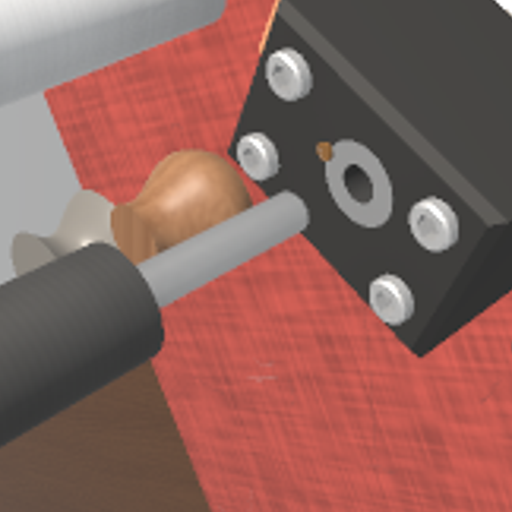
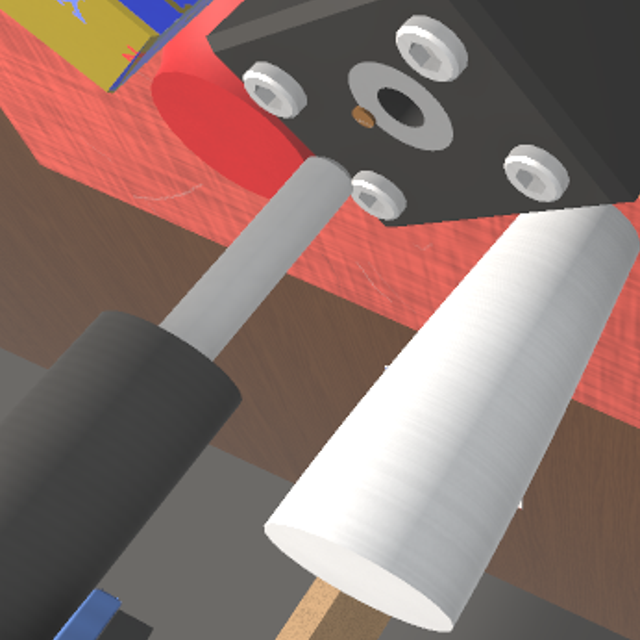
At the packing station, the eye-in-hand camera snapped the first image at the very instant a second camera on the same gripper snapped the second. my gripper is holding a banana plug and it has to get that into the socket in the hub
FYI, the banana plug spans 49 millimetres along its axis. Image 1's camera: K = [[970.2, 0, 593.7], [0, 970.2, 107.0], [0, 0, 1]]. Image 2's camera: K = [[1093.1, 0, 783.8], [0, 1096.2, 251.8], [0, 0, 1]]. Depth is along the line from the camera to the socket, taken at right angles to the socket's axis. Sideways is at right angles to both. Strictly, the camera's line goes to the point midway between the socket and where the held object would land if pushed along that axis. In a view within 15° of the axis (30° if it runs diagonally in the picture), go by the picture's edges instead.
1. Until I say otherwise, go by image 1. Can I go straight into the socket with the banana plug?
Not yet. Move the banana plug 0.5 mm down in the image and 0.5 mm away from the camera. Then push it straight in.
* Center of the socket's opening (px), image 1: (358, 184)
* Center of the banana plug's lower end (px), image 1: (297, 208)
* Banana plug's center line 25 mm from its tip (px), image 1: (33, 346)
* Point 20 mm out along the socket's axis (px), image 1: (182, 273)
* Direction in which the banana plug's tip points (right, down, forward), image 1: [0.53, -0.32, 0.79]
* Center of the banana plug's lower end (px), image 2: (334, 170)
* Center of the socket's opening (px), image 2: (401, 107)
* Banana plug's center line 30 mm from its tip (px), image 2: (34, 520)
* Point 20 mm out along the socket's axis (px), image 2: (237, 301)
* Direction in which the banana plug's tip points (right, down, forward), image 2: [0.36, -0.73, 0.58]
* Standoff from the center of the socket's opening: 7.8 mm
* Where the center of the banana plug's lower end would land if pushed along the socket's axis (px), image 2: (393, 101)
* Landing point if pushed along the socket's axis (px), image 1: (359, 178)
